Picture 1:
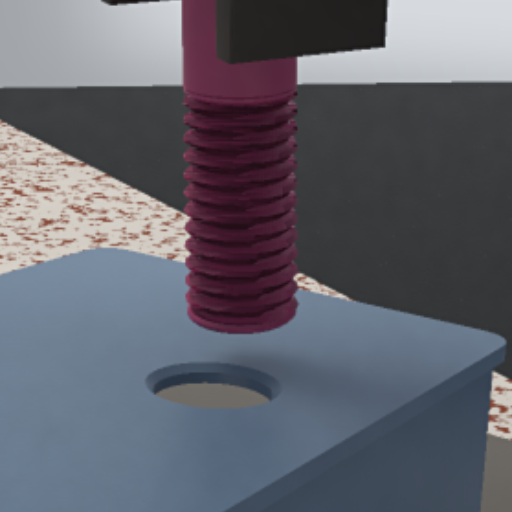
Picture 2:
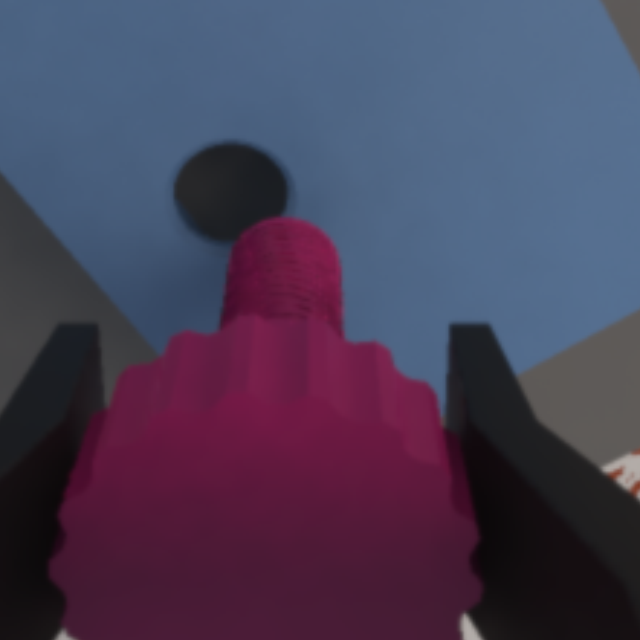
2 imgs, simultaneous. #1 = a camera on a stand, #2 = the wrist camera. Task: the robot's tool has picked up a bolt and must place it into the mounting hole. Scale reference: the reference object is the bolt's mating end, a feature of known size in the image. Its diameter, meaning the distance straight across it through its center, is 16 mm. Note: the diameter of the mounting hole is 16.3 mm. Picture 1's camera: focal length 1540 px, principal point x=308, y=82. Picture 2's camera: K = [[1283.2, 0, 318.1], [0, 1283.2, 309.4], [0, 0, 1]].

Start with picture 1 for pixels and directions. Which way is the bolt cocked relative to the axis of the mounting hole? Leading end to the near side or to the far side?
far side
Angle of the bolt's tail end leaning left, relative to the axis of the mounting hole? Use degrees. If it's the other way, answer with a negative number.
+4.1
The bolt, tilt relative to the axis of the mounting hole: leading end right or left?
right
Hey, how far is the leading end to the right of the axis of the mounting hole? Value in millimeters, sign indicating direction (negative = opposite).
+3.2
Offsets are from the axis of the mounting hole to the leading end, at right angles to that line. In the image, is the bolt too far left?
No
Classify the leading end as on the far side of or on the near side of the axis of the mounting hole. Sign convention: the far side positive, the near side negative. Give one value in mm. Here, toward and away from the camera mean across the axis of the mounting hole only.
+9.6
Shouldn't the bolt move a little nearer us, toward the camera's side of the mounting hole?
Yes
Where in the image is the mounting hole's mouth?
x=213, y=384
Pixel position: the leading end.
x=242, y=313
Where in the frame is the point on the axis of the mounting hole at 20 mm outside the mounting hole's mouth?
x=223, y=240
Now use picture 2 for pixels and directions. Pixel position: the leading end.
x=285, y=267
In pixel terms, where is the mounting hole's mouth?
x=230, y=200
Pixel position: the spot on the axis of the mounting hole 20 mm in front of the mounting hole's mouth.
x=230, y=270
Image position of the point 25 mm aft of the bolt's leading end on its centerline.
x=280, y=349
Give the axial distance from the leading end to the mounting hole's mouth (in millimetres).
7.2 mm
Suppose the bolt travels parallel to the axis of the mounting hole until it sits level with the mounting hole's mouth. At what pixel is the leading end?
x=283, y=243
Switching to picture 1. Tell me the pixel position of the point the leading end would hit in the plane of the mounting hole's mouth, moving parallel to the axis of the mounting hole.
x=238, y=363
